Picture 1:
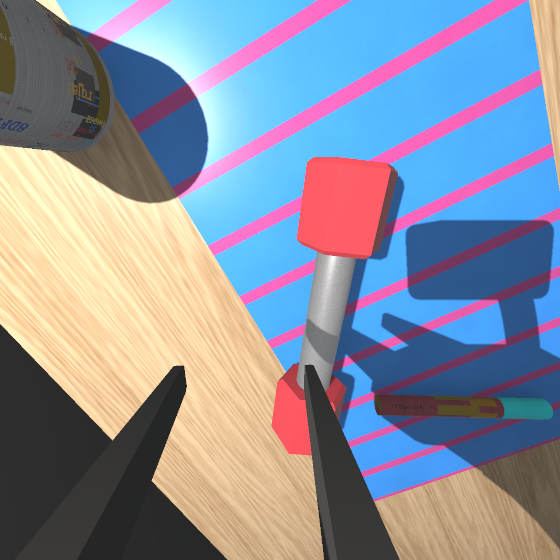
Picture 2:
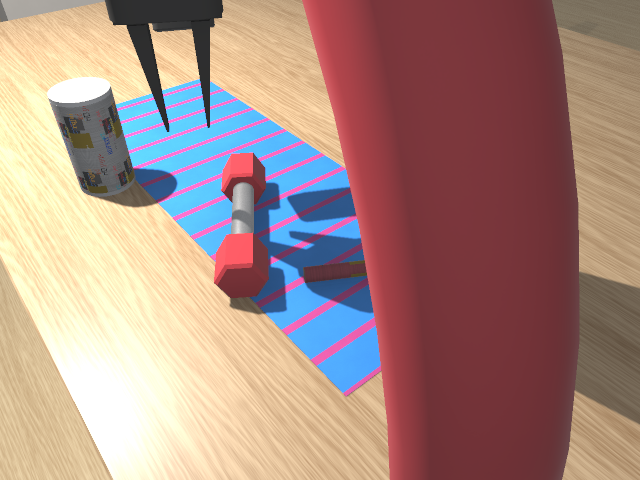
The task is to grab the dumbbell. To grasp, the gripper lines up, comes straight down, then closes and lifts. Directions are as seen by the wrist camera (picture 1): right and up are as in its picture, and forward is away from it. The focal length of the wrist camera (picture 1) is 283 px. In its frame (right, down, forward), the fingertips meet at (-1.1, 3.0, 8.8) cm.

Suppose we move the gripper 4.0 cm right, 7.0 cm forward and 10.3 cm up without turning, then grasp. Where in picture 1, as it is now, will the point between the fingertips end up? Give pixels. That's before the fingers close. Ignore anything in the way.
(332, 150)

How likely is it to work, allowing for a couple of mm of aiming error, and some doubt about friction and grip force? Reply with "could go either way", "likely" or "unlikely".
unlikely

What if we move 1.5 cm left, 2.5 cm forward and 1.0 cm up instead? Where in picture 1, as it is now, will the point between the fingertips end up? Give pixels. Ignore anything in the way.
(215, 328)

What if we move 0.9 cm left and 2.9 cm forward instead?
(232, 351)

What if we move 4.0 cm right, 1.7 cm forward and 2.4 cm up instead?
(358, 294)

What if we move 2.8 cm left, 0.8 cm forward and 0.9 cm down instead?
(165, 393)

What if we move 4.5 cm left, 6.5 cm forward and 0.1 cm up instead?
(176, 333)

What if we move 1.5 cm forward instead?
(249, 362)
